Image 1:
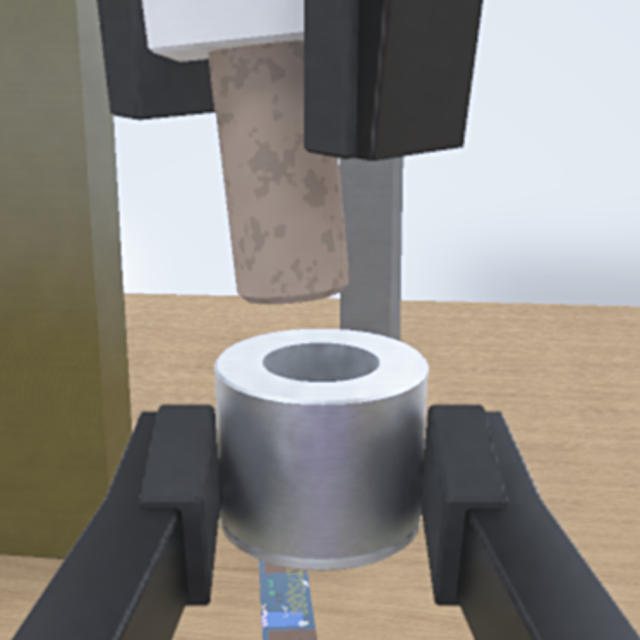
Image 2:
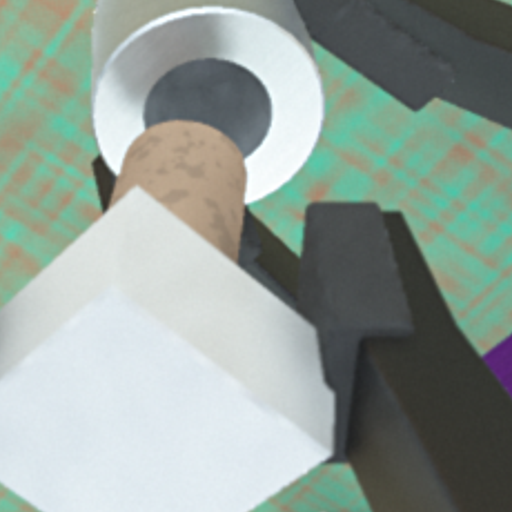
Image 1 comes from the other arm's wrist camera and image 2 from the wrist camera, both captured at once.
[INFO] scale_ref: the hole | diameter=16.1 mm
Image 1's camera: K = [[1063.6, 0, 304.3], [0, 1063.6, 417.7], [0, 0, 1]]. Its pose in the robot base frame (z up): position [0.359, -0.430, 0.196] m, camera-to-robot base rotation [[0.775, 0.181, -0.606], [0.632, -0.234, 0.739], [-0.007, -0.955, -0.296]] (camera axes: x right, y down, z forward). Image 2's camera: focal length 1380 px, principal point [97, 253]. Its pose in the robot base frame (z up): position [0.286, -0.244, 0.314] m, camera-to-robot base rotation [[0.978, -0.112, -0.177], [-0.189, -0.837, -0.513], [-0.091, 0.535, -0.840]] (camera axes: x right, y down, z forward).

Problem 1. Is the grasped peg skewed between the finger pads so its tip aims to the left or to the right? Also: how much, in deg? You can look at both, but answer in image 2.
right, 9°
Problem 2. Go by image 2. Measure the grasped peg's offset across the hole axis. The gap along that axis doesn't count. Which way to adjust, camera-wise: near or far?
Near.
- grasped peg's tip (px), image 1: [293, 294]
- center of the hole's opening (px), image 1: [321, 361]
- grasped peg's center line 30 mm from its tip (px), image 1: [269, 58]
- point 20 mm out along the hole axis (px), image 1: [322, 215]
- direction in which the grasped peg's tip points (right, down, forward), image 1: [0.10, 0.95, 0.28]
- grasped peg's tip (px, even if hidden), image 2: [185, 170]
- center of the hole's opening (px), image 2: [207, 116]
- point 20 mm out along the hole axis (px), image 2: [217, 206]
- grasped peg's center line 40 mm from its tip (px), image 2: [139, 392]
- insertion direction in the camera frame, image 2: [0.01, -0.59, 0.81]
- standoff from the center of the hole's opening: 0.0091 m
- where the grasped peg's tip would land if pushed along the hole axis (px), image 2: [182, 131]
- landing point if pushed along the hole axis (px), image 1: [294, 359]
